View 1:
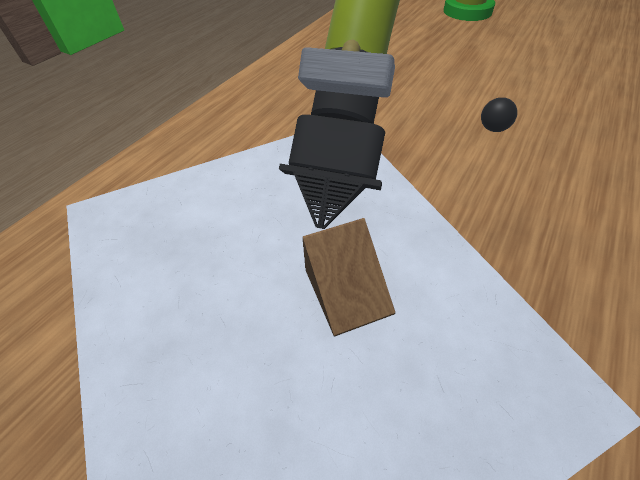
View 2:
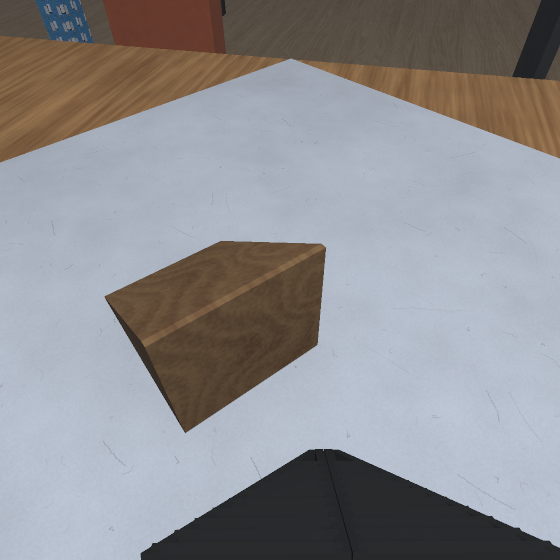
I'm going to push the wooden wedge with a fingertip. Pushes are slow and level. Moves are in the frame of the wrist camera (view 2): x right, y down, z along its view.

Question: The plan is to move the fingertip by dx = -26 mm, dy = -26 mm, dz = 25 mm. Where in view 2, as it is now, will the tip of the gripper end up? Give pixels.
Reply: (238, 347)

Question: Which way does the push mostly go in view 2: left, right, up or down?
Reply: up

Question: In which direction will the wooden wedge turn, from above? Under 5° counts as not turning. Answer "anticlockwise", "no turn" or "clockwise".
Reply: no turn
